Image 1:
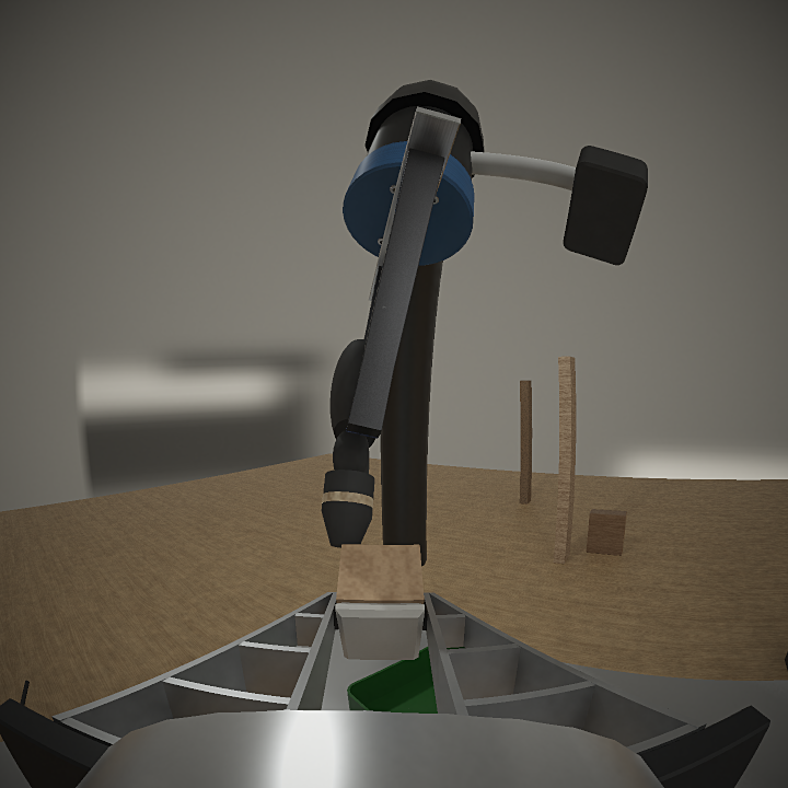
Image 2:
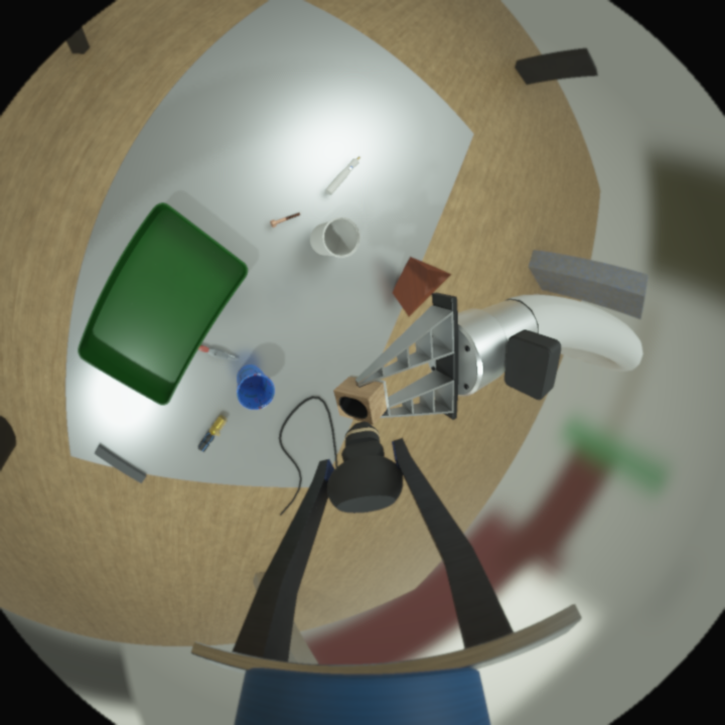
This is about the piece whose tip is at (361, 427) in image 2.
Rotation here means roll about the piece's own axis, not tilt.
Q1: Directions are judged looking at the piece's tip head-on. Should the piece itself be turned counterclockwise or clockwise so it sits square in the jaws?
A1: clockwise
